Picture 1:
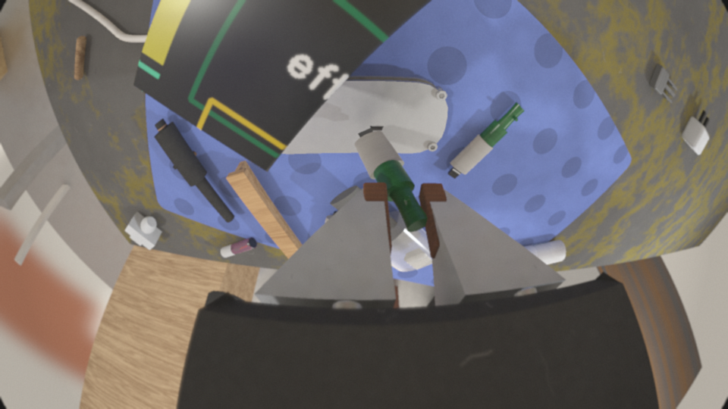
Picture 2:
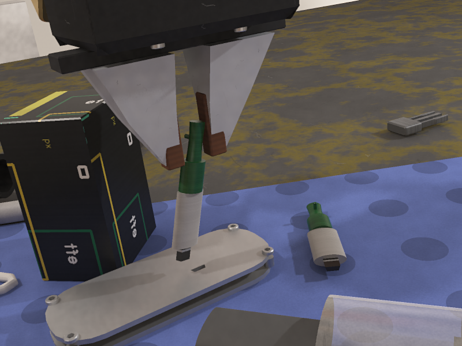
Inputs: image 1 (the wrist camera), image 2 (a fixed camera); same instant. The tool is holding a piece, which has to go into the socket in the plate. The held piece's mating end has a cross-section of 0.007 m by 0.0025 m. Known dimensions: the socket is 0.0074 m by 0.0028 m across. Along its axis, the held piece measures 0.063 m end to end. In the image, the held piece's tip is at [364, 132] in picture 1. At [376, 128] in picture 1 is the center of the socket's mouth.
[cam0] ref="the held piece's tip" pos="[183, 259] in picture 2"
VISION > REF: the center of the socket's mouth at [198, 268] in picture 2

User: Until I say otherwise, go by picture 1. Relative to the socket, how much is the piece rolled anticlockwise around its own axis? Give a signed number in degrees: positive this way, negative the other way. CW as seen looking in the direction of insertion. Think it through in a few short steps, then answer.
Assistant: Across its leading end, its midline runs from [358, 135] to [371, 129]
Matched to the socket, that would run from [358, 133] to [371, 131]
So it's rolled about 19° anticlockwise
Answer: 19

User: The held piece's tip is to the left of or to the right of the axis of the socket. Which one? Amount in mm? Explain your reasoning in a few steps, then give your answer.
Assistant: Leading end at [364, 132], socket at [376, 128]
Gap along the axis ≈ 6.9 mm
Pushed straight in, it lands at [364, 126]
Its miss has a component of 11.7 px to the left
Scale that way ≈ 1.91 px/mm
Offset = 11.7 / 1.91 = 6.1 mm
Answer: 6.1 mm left

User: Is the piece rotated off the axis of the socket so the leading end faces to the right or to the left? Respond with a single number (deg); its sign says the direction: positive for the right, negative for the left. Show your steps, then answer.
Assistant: Leading end at [364, 132]
50 mm back along its center line: [403, 198]
If it were straight, that would be at [365, 203]
The difference has a component of 39.0 px to the right
At about 2.84 px/mm, that's 39.0 / 2.84 = 13.7 mm
Its tail end leans asin(13.7 / 50) = 16° that way, so its leading end points to the left
Answer: -16
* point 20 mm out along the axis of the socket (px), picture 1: [378, 148]
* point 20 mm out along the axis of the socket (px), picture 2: [192, 230]
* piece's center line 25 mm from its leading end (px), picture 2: [188, 206]
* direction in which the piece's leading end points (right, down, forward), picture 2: [-0.12, 0.96, 0.24]
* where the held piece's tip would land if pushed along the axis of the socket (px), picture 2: [185, 272]

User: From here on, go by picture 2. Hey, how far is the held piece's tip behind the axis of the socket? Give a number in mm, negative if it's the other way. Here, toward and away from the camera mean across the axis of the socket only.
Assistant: -1.2

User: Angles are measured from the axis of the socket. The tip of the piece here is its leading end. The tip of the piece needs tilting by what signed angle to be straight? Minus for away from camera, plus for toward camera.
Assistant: -7°
